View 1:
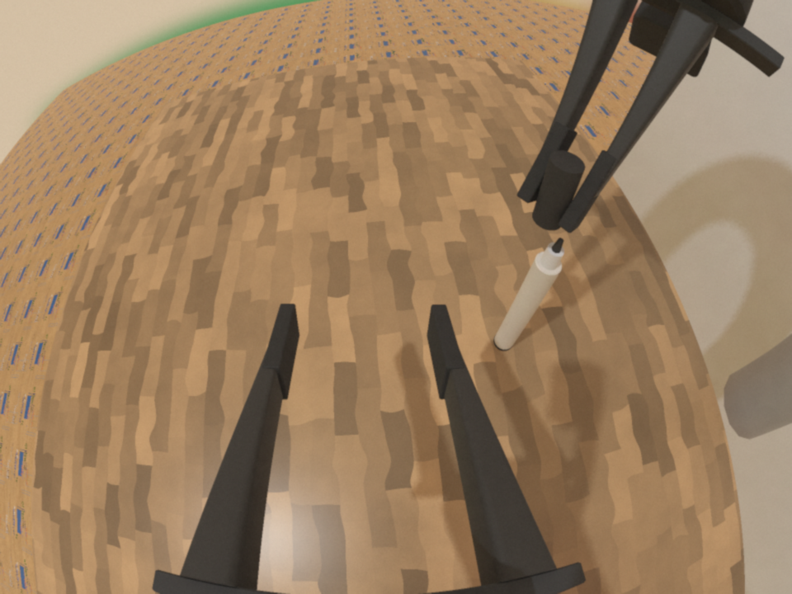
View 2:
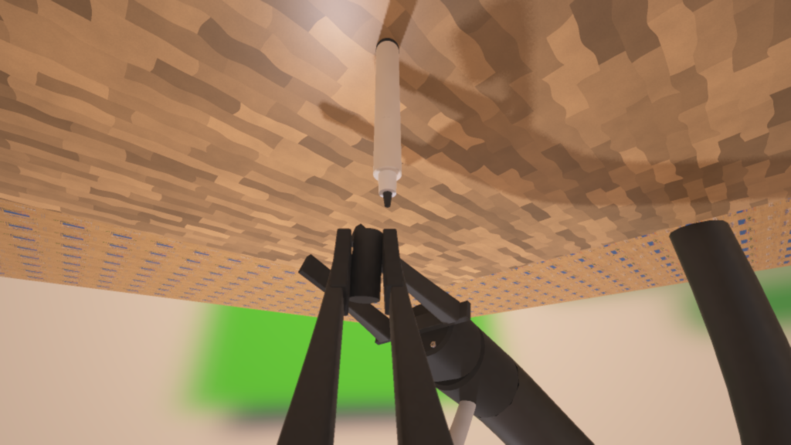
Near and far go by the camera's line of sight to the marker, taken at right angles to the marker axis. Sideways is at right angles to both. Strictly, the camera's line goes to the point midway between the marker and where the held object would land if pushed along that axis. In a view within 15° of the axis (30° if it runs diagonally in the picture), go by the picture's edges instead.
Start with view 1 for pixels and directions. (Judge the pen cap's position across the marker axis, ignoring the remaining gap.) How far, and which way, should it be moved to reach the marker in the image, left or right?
9.7 mm right

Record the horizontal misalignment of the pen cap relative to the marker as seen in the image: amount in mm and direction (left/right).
9.7 mm left

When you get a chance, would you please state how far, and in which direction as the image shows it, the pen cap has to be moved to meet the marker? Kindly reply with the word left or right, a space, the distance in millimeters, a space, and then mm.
right 9.7 mm

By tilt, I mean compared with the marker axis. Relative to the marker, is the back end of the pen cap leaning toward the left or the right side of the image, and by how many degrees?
Toward the left side, 2 degrees
